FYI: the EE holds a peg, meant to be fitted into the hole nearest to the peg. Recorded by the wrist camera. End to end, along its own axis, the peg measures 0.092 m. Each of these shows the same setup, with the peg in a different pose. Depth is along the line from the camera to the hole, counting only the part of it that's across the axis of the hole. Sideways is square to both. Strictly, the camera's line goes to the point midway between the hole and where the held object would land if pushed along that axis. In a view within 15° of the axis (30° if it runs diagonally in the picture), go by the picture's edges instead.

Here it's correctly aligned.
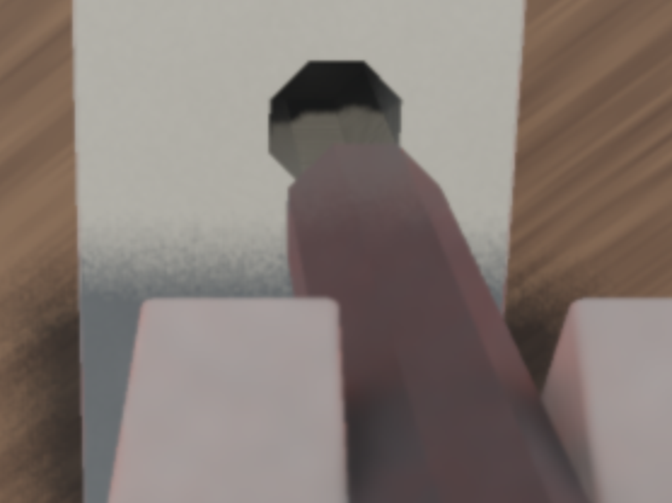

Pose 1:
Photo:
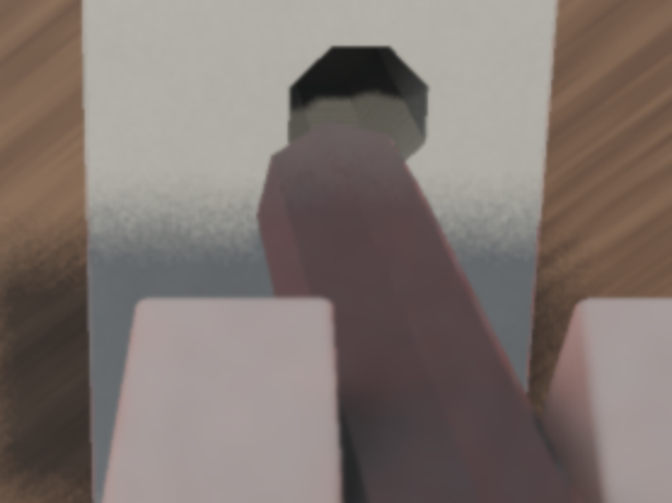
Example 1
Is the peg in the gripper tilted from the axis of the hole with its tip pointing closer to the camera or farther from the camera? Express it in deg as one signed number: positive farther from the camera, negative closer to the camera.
-1
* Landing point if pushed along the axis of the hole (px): [315, 129]
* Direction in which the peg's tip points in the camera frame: [-0.04, -0.40, 0.91]
